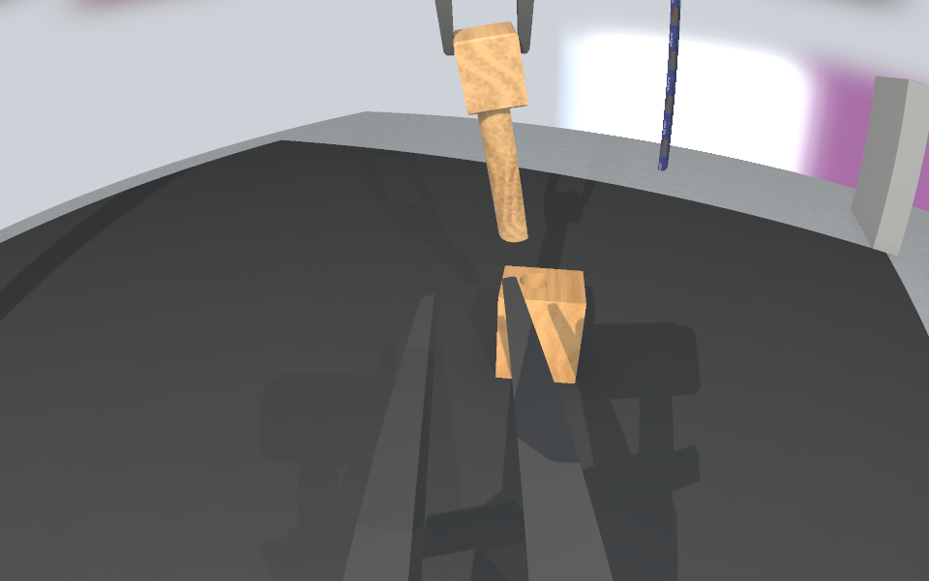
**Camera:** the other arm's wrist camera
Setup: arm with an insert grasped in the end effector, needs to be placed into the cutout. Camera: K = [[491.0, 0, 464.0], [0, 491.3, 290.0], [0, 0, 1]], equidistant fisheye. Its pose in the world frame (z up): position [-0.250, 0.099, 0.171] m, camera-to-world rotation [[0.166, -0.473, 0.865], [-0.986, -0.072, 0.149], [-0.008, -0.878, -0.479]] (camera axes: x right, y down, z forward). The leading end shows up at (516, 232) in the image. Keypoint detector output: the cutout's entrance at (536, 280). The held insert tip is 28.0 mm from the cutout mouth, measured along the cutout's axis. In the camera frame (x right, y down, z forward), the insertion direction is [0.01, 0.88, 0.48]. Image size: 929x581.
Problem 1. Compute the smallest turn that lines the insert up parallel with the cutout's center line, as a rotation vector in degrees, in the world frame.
[8, 15, 0]

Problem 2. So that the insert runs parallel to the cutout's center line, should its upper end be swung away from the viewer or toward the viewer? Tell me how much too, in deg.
away, 15°

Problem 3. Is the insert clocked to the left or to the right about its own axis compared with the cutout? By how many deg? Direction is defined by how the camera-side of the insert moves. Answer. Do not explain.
right, 10°

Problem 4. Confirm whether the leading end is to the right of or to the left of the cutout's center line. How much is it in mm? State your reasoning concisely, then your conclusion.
Leading end at (516, 232), cutout at (536, 280)
Gap along the axis ≈ 28.0 mm
Pushed straight in, it lands at (514, 279)
Its miss has a component of 21.9 px to the left
Scale that way ≈ 1.8 px/mm
Offset = 21.9 / 1.8 = 12.2 mm
Final answer: left, 12.2 mm

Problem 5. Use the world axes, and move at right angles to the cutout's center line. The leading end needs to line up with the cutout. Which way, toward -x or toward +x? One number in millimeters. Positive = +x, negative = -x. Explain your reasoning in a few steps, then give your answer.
Move to the right ≈ 12.2 mm, along [0.03, -1.00, 0.00]
Move away from the viewer ≈ 0.1 mm, along [1.00, 0.03, 0.00]
x: 12.2 × 0.03 + 0.1 × 1.0 = 0.5 mm
Final answer: +0.5

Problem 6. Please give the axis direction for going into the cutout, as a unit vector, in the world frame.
[0.00, 0.00, -1.00]

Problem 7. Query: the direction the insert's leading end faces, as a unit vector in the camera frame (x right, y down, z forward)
[0.18, 0.72, 0.67]

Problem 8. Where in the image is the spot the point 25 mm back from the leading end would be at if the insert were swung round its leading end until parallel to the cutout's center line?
(518, 187)

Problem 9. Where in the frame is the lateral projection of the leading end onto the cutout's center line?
(539, 233)
